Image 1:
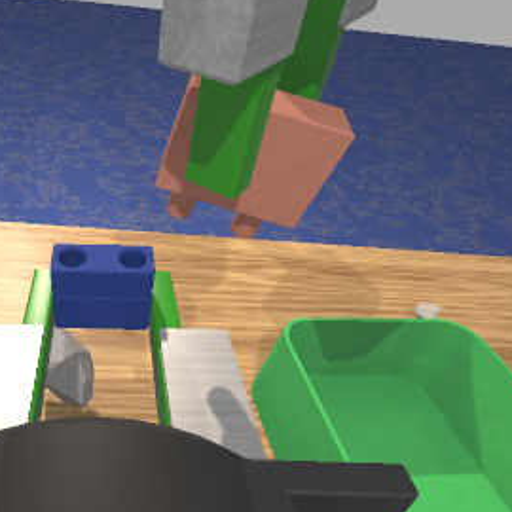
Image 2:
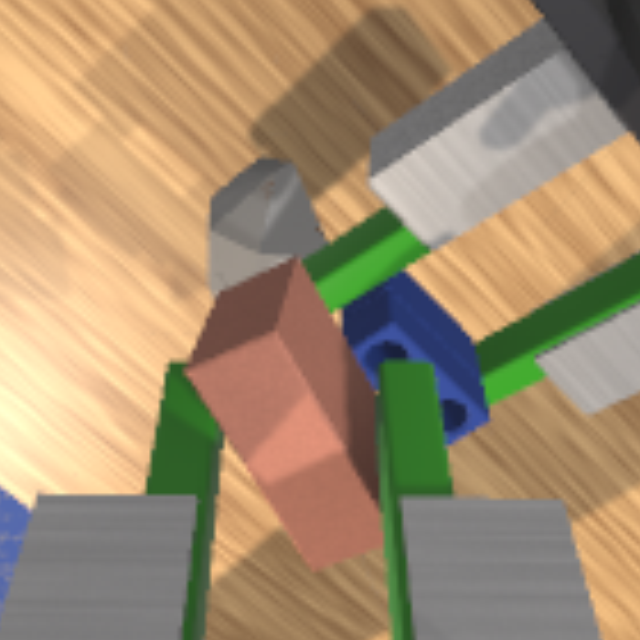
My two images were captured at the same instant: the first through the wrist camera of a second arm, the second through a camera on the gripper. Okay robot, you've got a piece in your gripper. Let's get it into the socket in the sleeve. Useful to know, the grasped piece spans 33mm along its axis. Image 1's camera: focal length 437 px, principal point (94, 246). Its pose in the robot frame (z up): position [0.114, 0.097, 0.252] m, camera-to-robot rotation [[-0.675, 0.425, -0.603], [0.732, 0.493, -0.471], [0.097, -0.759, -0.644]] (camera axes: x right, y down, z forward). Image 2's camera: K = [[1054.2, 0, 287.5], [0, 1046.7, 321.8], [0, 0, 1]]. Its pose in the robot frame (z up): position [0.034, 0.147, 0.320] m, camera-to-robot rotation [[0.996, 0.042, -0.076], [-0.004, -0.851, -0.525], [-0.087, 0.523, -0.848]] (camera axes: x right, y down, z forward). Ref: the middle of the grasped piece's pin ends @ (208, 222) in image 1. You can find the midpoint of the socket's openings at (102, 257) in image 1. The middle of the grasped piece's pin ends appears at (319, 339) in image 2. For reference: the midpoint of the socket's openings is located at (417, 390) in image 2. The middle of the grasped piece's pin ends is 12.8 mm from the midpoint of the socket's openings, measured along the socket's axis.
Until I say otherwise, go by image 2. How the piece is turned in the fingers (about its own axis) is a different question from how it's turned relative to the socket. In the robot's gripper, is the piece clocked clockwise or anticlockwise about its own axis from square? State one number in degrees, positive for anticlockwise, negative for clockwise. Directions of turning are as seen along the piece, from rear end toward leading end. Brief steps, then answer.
Across its leading end, its midline runs from (301, 346) to (337, 331)
Square in the fingers, that would run from (299, 338) to (339, 340)
So it's rolled about 29° anticlockwise
=> 29
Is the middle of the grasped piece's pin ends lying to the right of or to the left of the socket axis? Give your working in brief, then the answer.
Leading end at (319, 339), socket at (417, 390)
Gap along the axis ≈ 12.8 mm
Pushed straight in, it lands at (318, 291)
Its miss has a component of 90.7 px to the left
Scale that way ≈ 6.18 px/mm
Offset = 90.7 / 6.18 = 14.7 mm
=> Left
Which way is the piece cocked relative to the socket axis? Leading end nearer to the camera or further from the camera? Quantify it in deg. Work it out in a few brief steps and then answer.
Leading end at (319, 339)
30 mm back along its center line: (297, 447)
If it were straight, that would be at (321, 481)
The difference has a component of 32.3 px nearer to the camera
At about 6.01 px/mm, that's 32.3 / 6.01 = 5.4 mm
Its rear end leans asin(5.4 / 30) = 10° that way, so its leading end points further from the camera
=> 10 degrees further
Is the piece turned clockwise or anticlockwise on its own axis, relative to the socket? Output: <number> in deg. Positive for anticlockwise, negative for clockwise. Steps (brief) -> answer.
Across its leading end, its midline runs from (301, 346) to (337, 331)
Matched to the socket, that would run from (304, 350) to (334, 328)
So it's rolled about 12° clockwise
=> -12
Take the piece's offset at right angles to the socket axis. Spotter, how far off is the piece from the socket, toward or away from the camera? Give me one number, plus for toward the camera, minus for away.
+21.6 mm
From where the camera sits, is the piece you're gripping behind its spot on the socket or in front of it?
In front
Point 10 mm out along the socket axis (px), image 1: (103, 228)
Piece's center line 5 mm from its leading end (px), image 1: (216, 206)
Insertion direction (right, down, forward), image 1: [0.00, 0.76, 0.66]
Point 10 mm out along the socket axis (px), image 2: (423, 429)
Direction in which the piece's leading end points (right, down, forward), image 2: [0.12, -0.43, 0.90]
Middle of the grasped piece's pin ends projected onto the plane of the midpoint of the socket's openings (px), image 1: (200, 260)
